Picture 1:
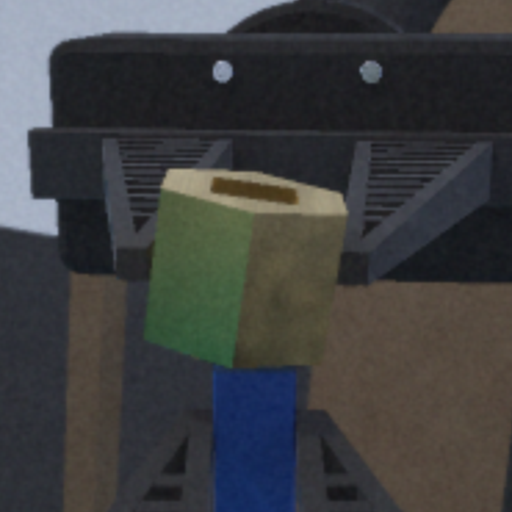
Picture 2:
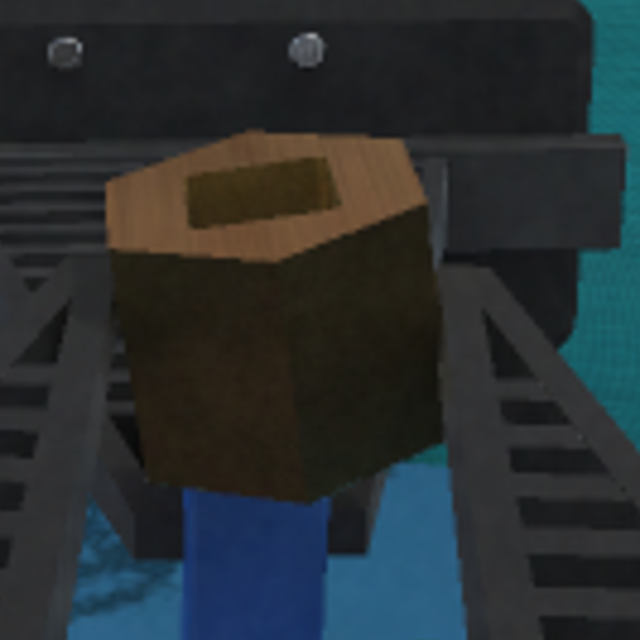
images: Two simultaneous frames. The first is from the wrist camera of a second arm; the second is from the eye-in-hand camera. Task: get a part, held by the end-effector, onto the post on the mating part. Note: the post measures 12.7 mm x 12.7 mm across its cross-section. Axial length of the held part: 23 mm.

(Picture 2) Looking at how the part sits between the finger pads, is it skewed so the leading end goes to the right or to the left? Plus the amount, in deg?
Right, 8°

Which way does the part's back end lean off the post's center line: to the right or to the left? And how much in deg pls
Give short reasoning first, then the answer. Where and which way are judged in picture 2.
Leading end at (291, 423)
20 mm back along its center line: (264, 225)
If it were straight, that would be at (298, 225)
The difference has a component of 33.5 px to the left
At about 11.4 px/mm, that's 33.5 / 11.4 = 2.9 mm
Its back end leans asin(2.9 / 20) = 8° that way, so its leading end points to the right
=> Left, 8°
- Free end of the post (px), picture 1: (254, 360)
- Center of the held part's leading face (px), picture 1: (233, 337)
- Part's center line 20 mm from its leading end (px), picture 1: (251, 211)
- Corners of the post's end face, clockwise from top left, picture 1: (214, 349), (293, 348), (296, 372), (212, 372)
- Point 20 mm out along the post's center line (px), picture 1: (254, 232)
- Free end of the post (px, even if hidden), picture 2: (254, 447)
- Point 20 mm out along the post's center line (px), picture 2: (259, 253)
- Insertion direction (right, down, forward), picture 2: [-0.01, 0.90, 0.44]
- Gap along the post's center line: 3.3 mm
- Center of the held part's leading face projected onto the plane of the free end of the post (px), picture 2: (290, 453)
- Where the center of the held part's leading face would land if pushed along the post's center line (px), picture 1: (233, 357)
